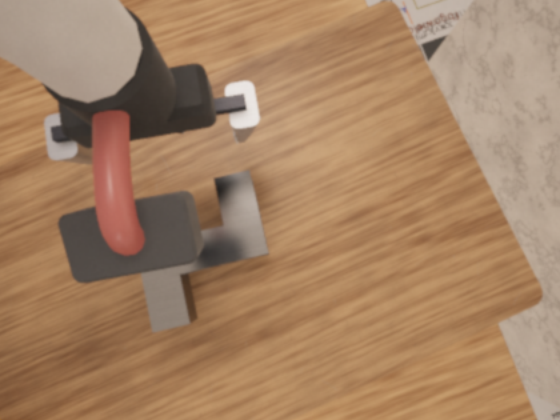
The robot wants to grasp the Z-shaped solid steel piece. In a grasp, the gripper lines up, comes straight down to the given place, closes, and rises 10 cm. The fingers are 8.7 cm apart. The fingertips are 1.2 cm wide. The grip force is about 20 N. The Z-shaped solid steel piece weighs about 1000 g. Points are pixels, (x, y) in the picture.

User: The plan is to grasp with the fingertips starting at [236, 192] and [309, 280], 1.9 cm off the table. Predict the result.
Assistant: A finger hits the Z-shaped solid steel piece on the way in.
